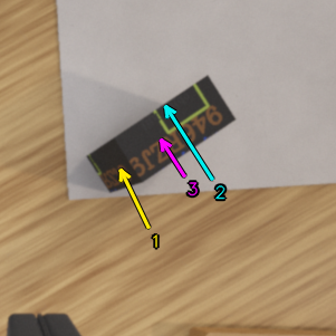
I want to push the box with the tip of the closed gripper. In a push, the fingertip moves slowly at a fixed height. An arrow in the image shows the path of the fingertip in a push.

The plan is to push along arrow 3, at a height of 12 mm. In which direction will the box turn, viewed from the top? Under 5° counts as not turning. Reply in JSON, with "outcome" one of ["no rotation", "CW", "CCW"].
{"outcome": "CCW"}

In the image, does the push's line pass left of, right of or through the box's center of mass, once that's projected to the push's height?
Right of it

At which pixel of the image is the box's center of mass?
(154, 139)

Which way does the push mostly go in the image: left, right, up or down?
up
